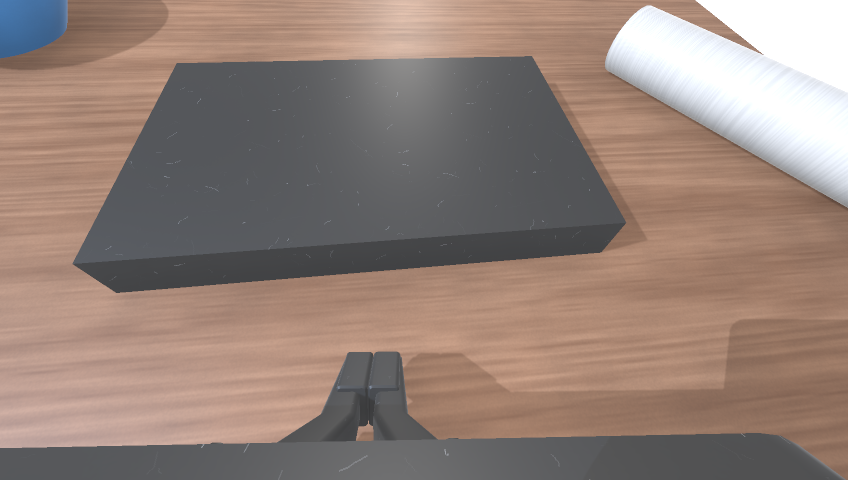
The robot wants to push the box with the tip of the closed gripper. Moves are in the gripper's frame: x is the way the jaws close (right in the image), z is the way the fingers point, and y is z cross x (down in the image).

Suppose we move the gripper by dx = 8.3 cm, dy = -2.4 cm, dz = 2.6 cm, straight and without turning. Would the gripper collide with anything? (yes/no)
no
